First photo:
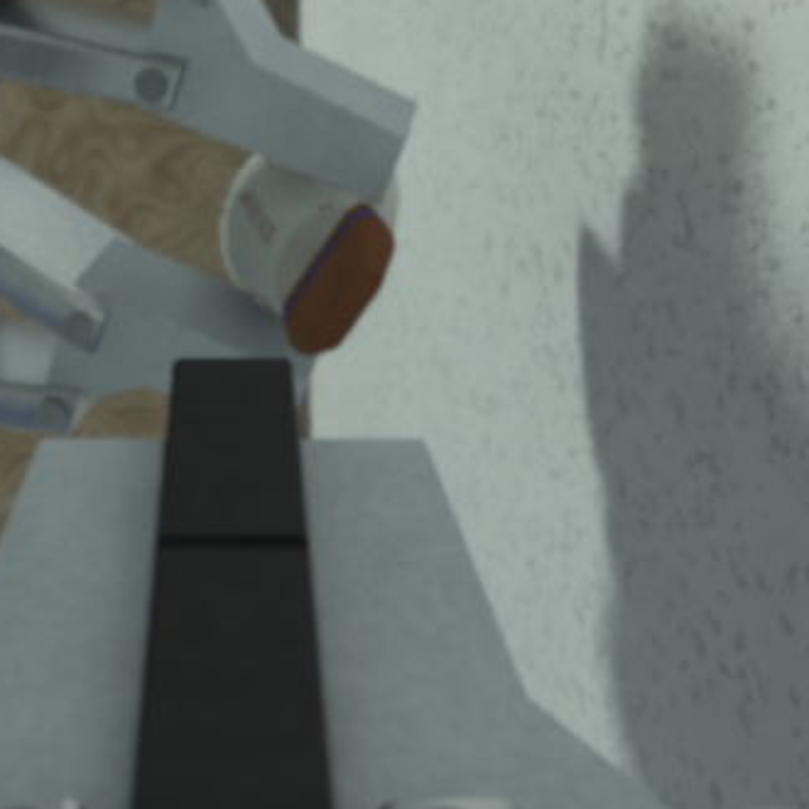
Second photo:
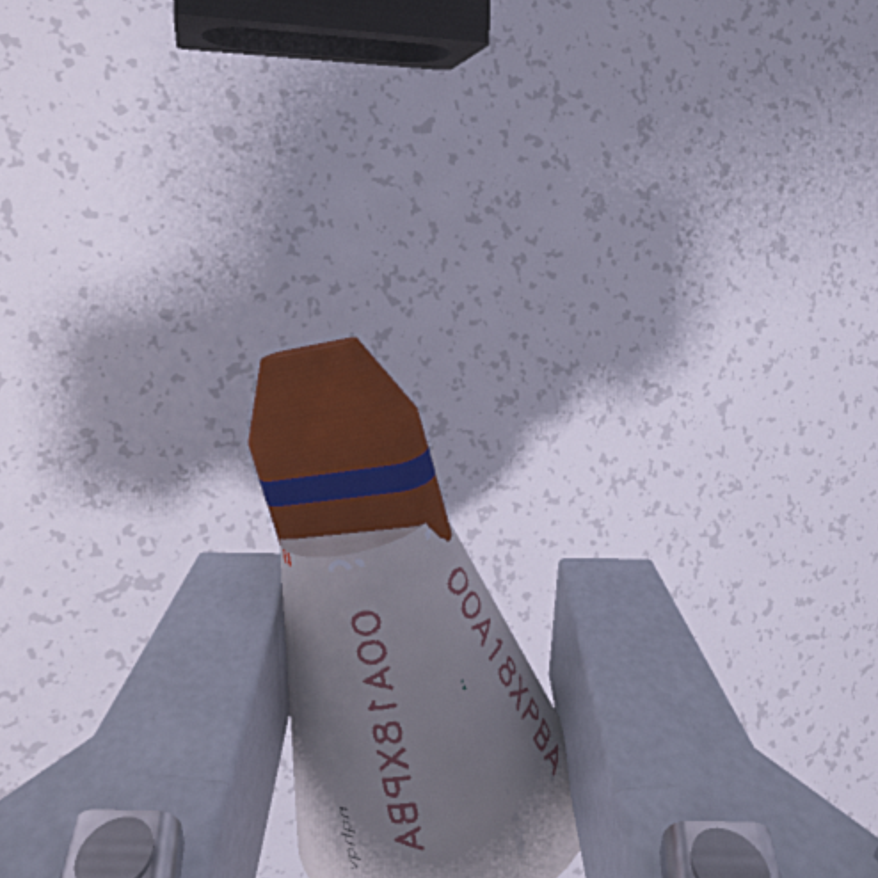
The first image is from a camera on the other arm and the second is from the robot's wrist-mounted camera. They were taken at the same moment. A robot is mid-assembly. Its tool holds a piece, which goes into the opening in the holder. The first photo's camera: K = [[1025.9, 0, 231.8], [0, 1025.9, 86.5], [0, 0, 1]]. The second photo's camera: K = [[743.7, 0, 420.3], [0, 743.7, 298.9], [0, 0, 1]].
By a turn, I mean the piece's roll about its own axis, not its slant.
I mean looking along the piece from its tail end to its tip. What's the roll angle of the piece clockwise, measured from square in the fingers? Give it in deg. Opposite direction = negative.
-16
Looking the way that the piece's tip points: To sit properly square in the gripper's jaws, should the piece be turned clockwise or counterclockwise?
Clockwise
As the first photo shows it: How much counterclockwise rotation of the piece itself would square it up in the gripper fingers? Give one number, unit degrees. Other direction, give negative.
+16
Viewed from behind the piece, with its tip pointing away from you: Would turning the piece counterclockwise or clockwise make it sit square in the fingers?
Clockwise
